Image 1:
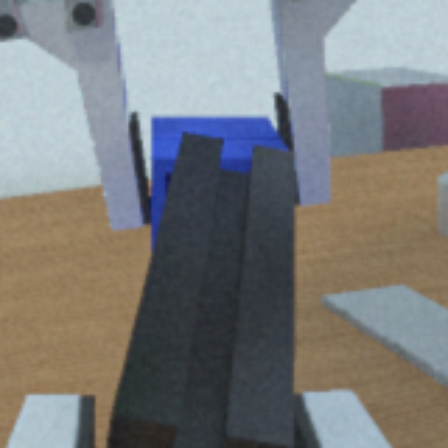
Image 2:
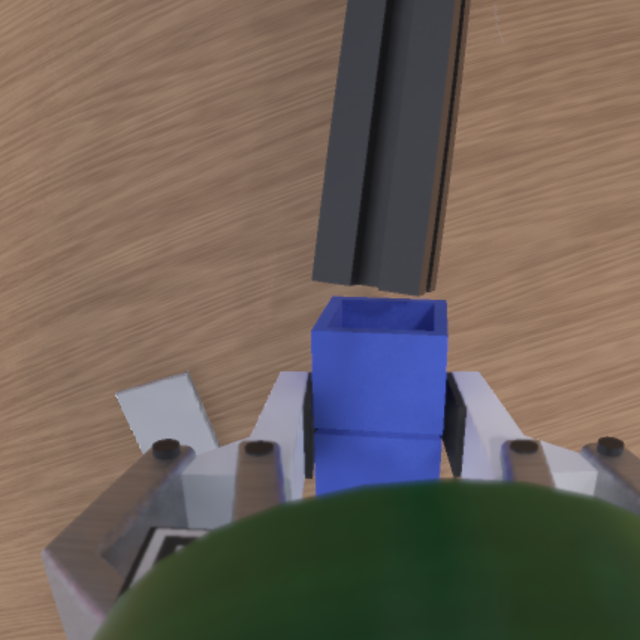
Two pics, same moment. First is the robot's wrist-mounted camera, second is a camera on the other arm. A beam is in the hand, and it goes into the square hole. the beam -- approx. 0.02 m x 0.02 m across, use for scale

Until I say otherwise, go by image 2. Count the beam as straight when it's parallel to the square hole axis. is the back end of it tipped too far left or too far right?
right

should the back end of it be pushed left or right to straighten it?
left

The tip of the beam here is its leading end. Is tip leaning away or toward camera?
toward

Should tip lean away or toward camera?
away

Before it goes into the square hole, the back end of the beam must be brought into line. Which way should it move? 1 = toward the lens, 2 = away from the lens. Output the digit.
1

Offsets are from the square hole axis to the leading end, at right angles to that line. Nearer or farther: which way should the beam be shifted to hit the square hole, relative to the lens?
Farther

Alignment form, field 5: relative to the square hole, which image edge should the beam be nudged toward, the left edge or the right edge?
Right edge

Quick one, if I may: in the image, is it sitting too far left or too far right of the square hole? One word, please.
left

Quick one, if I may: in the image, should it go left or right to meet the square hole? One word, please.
right
